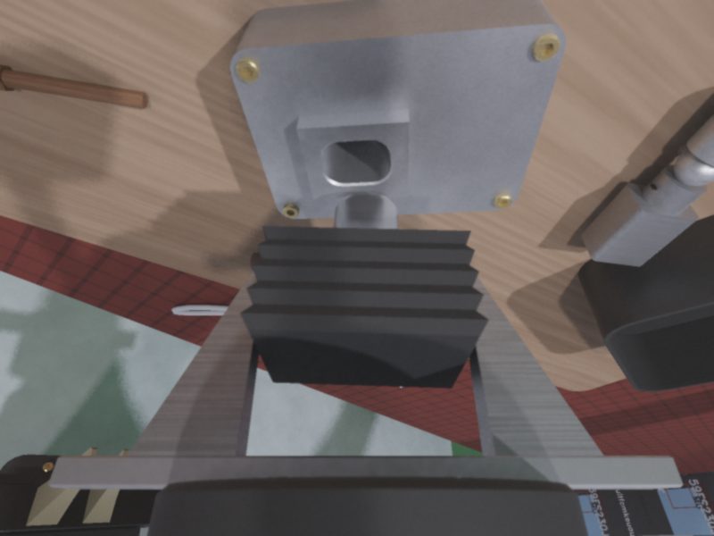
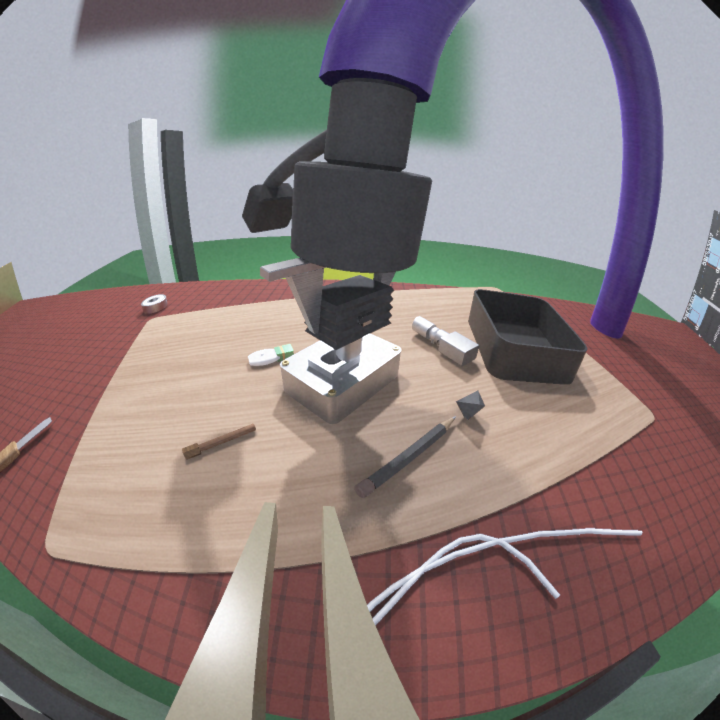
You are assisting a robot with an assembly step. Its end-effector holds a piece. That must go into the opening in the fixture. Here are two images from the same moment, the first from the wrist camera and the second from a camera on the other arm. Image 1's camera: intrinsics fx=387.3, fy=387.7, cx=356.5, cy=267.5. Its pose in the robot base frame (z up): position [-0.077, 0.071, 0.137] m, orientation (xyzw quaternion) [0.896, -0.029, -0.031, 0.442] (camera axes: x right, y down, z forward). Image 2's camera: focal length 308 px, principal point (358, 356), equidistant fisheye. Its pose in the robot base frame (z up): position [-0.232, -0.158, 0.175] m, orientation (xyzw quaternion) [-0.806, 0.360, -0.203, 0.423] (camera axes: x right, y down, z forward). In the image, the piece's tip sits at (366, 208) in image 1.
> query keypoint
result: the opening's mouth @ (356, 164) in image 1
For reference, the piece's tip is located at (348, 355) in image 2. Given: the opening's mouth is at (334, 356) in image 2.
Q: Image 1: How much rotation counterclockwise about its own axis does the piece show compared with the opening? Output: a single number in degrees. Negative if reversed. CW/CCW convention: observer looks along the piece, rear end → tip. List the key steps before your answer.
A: Across its tip, its midline runs from (341, 207) to (390, 208)
Matched to the opening, that would run from (342, 209) to (391, 207)
So it's rolled about 5° clockwise
Answer: -5
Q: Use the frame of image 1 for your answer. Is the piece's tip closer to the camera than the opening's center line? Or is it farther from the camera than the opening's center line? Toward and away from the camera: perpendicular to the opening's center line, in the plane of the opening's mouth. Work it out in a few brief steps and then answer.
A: Image 1: tip at (366, 208), opening at (356, 164)
Image 2: tip at (348, 355), opening at (334, 356)
Let g be the gap along the axis, d the offset away from image 1's camera, and s the offset to the right in image 1
s ≈ 3.8 mm
In image 1 it looks 14.5 mm out along the axis: 0.61 g + 0.79 d - 0.02 s = 14.5
In image 2 it looks 0.4 mm out along the axis: 0.83 g - 0.44 d + 0.35 s = 0.4
Solving: g = 6.1 mm, d = 13.7 mm
Answer: Farther
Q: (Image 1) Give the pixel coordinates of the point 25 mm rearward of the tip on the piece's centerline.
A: (365, 265)
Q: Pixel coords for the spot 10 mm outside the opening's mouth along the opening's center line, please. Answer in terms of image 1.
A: (355, 184)
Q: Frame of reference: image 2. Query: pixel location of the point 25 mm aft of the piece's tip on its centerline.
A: (349, 328)
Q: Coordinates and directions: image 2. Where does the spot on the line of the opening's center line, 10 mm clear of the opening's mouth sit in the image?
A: (334, 346)
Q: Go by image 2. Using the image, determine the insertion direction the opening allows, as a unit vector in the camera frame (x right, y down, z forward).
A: [-0.02, 0.83, 0.56]
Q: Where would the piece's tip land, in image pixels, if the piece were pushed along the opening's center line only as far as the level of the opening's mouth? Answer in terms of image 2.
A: (348, 362)
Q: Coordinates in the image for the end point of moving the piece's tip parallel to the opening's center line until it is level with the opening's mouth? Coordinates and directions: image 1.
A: (366, 196)
